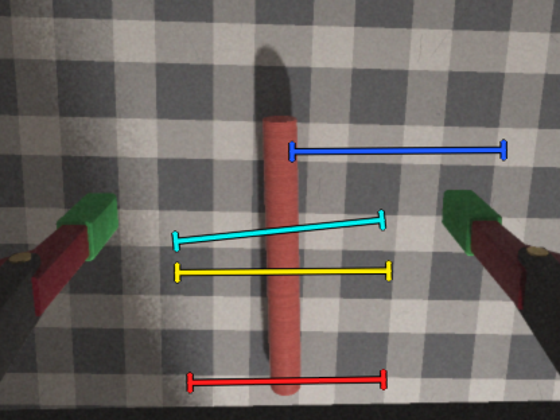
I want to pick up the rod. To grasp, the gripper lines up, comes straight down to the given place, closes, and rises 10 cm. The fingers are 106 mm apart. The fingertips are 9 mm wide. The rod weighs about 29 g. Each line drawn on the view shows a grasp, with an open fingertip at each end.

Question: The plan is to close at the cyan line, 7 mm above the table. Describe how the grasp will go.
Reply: It's held firmly, and lifts cleanly.
